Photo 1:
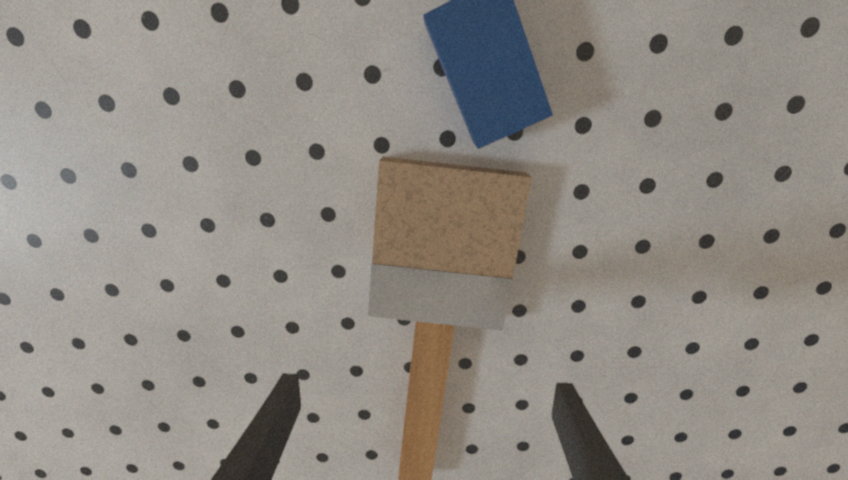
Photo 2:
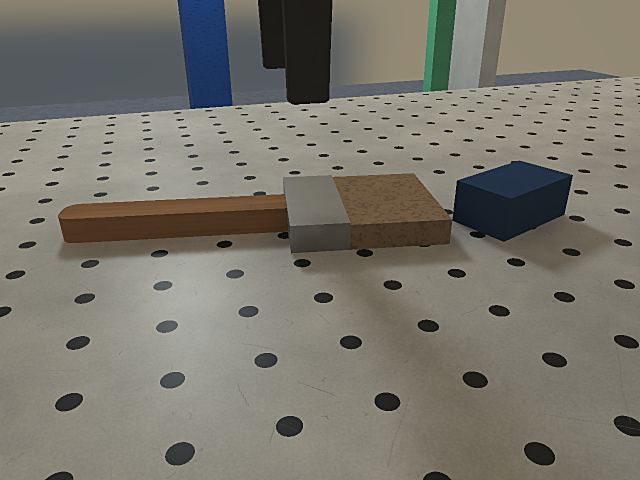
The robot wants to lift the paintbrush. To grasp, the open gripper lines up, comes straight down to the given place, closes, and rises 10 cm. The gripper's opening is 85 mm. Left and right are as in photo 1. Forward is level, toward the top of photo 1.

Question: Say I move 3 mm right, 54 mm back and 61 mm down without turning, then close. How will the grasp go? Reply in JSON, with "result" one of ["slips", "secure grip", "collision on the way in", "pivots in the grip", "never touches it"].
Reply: {"result": "secure grip"}

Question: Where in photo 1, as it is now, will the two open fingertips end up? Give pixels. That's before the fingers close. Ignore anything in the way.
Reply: (352, 397) and (517, 402)
